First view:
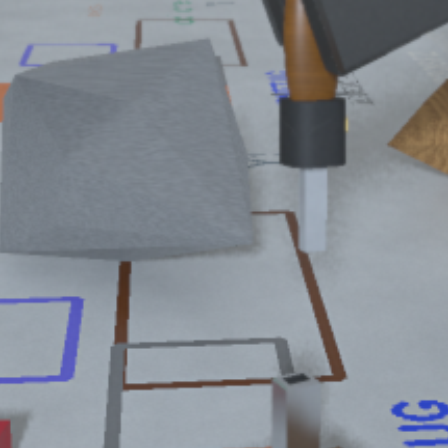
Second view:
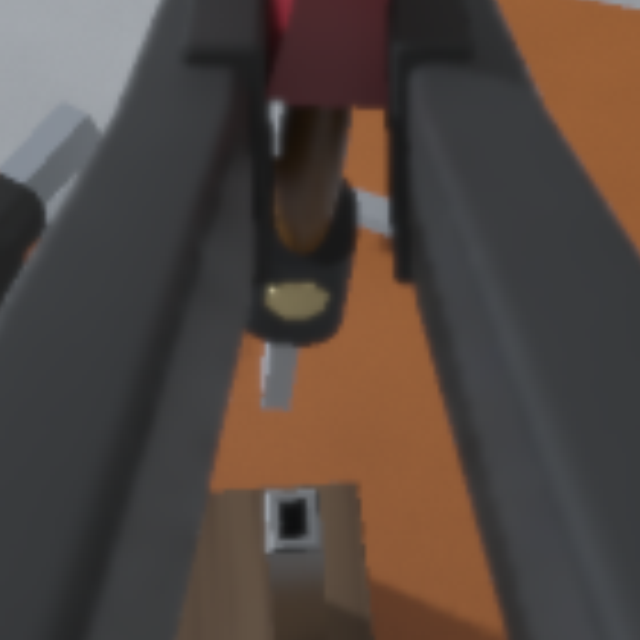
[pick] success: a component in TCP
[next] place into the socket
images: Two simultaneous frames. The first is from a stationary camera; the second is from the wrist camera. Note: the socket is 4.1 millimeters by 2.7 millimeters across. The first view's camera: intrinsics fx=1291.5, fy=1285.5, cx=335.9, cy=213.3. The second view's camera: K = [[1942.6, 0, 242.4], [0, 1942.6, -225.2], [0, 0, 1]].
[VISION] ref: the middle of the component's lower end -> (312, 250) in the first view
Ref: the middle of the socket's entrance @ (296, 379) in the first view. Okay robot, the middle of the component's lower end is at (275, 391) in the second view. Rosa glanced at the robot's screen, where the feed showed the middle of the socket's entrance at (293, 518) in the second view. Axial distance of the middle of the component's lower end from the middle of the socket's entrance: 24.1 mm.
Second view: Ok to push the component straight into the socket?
No. Tilt the component's top 7° to the left and 3° further from the camera, pivoting on its bottom. Twist it 3° anticlockwise, as seen from its top. Shift the component 0.1 cm to the right and 0.2 cm further from the camera. Then guide it straight in.
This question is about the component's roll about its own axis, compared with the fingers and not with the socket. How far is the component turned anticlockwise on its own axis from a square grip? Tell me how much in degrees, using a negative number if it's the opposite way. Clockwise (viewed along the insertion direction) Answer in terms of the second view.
0
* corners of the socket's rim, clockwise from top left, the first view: (282, 378), (303, 373), (310, 379), (289, 384)
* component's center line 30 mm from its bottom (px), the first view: (312, 73)
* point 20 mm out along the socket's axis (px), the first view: (297, 273)
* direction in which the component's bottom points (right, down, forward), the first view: [0.00, 0.98, 0.20]
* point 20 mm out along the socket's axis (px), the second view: (286, 396)
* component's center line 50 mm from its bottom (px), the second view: (331, 12)
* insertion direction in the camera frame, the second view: [0.05, 0.80, 0.60]
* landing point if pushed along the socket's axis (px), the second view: (285, 541)
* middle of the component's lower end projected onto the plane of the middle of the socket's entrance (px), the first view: (311, 378)
